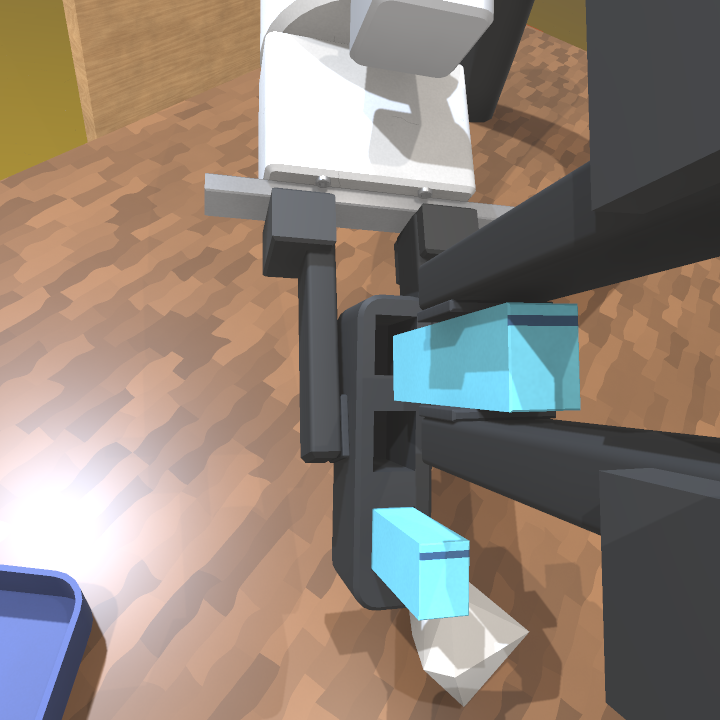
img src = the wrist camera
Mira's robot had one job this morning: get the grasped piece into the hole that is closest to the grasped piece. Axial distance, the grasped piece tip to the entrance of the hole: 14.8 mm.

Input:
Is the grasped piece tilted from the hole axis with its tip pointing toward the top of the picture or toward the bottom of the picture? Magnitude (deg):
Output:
0 degrees

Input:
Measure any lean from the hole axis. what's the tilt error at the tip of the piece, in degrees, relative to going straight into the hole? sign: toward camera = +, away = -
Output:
-2°

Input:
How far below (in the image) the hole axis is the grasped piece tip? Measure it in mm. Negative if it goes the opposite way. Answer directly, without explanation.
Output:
6.6

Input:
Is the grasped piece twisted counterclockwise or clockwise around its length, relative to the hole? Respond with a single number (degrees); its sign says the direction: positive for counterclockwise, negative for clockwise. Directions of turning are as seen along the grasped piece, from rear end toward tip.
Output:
2

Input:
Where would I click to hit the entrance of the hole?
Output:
(396, 345)

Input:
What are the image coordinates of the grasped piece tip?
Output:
(415, 368)

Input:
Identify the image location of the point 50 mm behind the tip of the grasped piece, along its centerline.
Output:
(507, 360)

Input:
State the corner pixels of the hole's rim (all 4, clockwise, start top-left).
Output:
(375, 314), (417, 316), (416, 375), (374, 375)

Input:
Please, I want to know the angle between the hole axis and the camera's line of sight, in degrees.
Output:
19 degrees

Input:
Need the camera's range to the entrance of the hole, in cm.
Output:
16.1 cm

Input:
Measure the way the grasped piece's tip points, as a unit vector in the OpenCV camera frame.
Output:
[-0.23, 0.04, 0.97]

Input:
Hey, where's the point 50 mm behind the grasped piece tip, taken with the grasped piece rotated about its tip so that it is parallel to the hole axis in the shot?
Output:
(518, 360)
